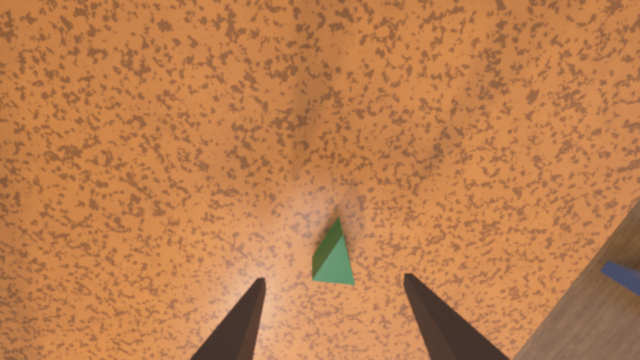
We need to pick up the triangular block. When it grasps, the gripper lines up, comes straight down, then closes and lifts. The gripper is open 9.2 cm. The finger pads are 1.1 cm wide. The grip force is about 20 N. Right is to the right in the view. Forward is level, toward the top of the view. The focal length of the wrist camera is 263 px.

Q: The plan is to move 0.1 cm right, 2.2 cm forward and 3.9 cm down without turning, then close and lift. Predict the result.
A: It's held firmly, and lifts cleanly.
